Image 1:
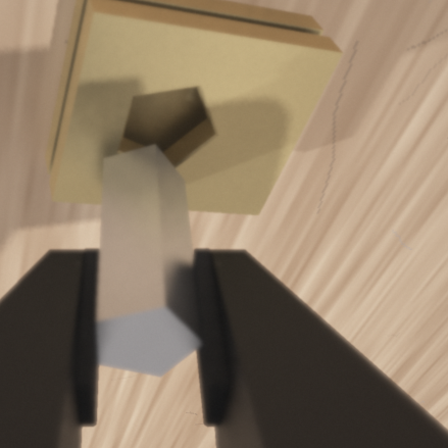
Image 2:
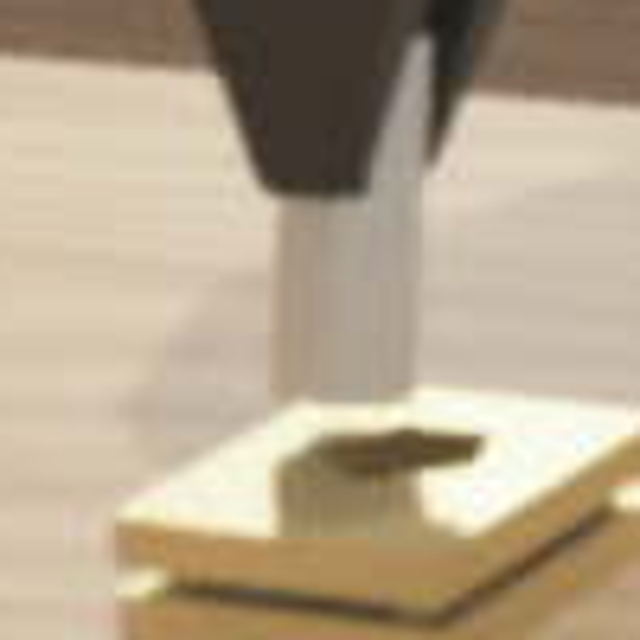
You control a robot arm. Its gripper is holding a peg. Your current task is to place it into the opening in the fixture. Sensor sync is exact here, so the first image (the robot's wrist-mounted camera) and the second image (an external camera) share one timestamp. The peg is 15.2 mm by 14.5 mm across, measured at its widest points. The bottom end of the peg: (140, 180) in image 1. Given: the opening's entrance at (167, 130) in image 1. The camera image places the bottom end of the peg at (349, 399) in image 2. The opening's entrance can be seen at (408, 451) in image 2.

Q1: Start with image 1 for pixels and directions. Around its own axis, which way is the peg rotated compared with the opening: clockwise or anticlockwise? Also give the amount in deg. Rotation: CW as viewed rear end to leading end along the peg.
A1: 14° anticlockwise
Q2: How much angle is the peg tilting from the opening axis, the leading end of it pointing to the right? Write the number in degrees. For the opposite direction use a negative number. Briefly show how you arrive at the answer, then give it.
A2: Leading end at (140, 180)
30 mm back along its center line: (143, 303)
If it were straight, that would be at (181, 307)
The difference has a component of 33.2 px to the left
At about 6.81 px/mm, that's 33.2 / 6.81 = 4.9 mm
Its rear end leans asin(4.9 / 30) = 9° that way, so its leading end points to the right
Final answer: 9
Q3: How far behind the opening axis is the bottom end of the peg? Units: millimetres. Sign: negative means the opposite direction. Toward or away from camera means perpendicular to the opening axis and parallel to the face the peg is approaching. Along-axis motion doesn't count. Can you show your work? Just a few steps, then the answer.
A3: Image 1: leading end at (140, 180), opening at (167, 130)
Image 2: leading end at (349, 399), opening at (408, 451)
Let g be the gap along the axis, d the offset away from image 1's camera, and s the offset to the right in image 1
s ≈ -7.6 mm
In image 1 it looks 6.2 mm out along the axis: 0.61 g + 0.79 d + 0.04 s = 6.2
In image 2 it looks 5.8 mm out along the axis: 0.95 g - 0.31 s = 5.8
Solving: g = 3.6 mm, d = 5.4 mm
Final answer: 5.4
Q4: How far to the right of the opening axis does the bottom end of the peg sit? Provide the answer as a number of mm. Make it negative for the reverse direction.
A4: -7.6
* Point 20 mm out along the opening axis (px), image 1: (198, 204)
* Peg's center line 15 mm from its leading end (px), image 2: (355, 252)
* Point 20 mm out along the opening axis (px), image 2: (395, 261)
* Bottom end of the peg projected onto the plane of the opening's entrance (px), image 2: (351, 432)
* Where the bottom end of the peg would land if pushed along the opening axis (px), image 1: (136, 167)
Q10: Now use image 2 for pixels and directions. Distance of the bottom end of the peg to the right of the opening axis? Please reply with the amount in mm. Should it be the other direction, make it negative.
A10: -5.5
